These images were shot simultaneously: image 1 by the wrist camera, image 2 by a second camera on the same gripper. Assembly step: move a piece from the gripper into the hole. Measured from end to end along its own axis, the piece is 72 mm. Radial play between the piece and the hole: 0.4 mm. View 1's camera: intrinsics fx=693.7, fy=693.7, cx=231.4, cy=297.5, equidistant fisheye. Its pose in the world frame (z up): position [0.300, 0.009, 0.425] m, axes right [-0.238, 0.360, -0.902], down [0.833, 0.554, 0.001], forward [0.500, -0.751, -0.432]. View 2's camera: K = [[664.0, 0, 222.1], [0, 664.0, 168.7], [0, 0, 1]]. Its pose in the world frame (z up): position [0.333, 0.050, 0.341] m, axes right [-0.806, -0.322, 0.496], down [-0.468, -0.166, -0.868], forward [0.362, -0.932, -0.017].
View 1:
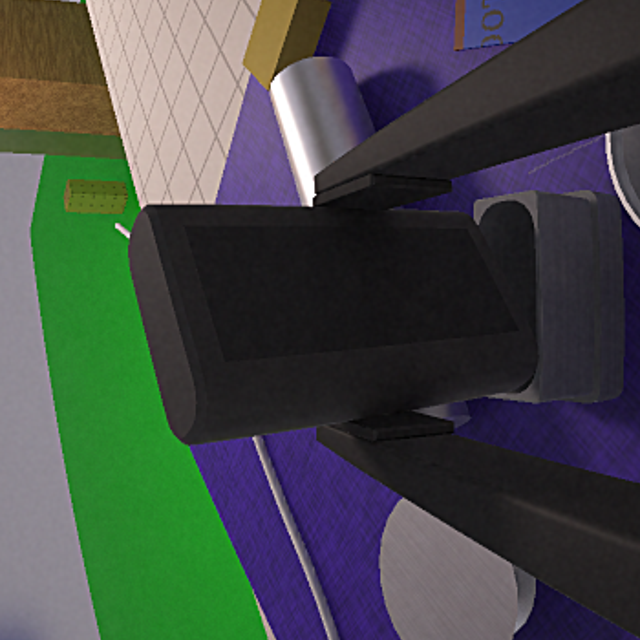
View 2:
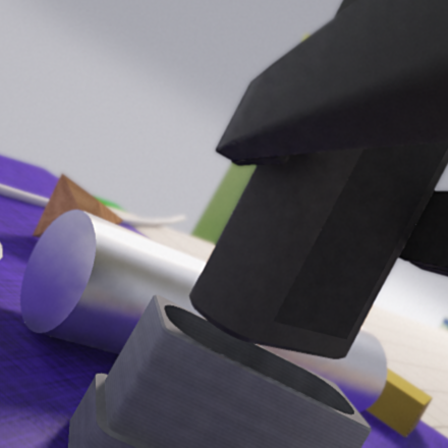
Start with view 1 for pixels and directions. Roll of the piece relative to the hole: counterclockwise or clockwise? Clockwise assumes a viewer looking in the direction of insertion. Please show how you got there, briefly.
Across its tip, its midline runs from (449, 226) to (524, 378)
Matched to the hole, that would run from (480, 208) to (488, 389)
So it's rolled about 32° counterclockwise
So: counterclockwise
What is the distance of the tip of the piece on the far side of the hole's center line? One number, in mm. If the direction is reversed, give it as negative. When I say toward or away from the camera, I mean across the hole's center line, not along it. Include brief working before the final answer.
View 1: tip at (486, 298), hole at (506, 297)
View 2: tip at (270, 332), hole at (260, 359)
Let g be the gap along the axis, d the offset away from view 1's camera, and s the offset downward in view 1
s ≈ 0.4 mm
In view 1 it looks 4.4 mm out along the axis: 0.67 g + 0.75 d = 4.4
In view 2 it looks 5.2 mm out along the axis: 0.97 g + 0.21 d - 0.09 s = 5.2
Solving: g = 5.1 mm, d = 1.3 mm
So: 1.3
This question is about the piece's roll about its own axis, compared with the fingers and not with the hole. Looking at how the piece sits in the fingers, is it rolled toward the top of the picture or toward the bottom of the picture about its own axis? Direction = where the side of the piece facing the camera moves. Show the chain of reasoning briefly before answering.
Across its tip, its midline runs from (449, 226) to (524, 378)
Square in the fingers, that would run from (480, 208) to (488, 389)
So it's rolled about 32° toward the top of the picture
So: up
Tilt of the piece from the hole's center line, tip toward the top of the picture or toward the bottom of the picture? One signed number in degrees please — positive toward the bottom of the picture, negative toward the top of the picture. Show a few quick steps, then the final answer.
Tip at (486, 298)
50 mm back along its center line: (282, 312)
If it were straight, that would be at (281, 299)
The difference has a component of 12.6 px toward the bottom of the picture
At about 5.87 px/mm, that's 12.6 / 5.87 = 2.1 mm
Its tail end leans asin(2.1 / 50) = 2° that way, so its tip points toward the top of the picture
So: -2
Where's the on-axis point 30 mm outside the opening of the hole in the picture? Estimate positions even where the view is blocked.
(400, 297)
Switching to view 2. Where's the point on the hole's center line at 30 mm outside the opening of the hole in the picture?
(339, 221)
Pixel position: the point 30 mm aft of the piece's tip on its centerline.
(343, 192)
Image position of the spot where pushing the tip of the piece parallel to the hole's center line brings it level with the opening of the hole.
(256, 355)
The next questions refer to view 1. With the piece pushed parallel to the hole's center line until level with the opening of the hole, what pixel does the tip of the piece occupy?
(501, 298)
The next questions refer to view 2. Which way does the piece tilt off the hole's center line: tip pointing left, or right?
right
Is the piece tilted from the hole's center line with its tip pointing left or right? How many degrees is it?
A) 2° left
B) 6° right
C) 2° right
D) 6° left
C
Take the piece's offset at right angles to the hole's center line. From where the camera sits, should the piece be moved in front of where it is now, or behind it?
in front
